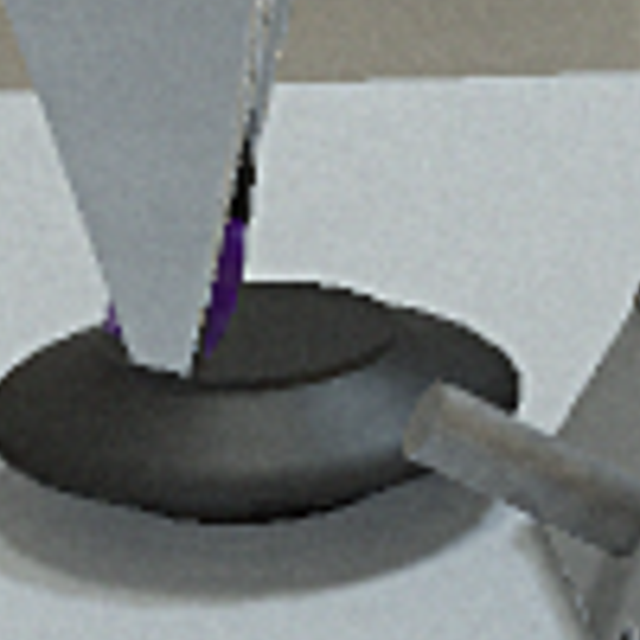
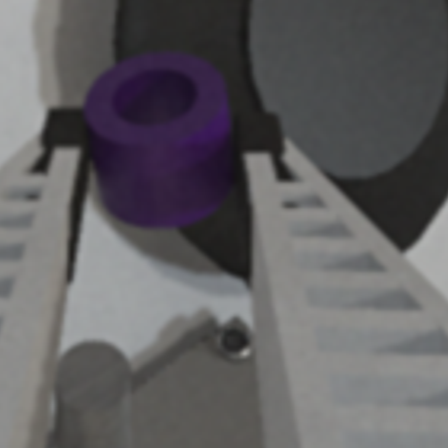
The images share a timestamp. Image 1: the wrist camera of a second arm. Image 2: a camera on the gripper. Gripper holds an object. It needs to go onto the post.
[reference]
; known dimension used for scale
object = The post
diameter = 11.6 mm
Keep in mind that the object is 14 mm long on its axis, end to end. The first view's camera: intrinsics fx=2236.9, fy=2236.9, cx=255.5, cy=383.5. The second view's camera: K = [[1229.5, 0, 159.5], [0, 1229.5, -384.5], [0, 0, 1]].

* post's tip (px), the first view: [423, 419]
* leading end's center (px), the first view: [223, 290]
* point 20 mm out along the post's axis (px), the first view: [298, 358]
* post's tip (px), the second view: [92, 375]
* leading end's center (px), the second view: [166, 178]
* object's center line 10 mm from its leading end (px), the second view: [158, 120]
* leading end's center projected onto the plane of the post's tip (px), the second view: [162, 331]
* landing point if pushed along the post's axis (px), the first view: [412, 382]
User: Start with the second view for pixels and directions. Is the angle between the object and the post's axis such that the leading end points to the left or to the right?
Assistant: right
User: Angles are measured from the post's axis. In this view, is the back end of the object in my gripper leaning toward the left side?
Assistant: Yes
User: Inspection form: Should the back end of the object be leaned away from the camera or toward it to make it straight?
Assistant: The back end should be leaned 5° toward the camera.
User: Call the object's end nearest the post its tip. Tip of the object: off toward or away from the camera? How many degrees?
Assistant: Toward, 5°
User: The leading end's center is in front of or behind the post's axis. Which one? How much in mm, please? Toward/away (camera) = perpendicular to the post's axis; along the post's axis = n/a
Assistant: behind, 7.2 mm
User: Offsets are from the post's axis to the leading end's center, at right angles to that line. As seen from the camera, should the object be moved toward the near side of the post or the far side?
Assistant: near
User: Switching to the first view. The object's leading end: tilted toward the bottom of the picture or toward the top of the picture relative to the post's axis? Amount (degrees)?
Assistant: up, 9°
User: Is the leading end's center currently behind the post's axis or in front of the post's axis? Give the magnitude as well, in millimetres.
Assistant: behind, 12.1 mm
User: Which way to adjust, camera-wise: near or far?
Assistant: Near.
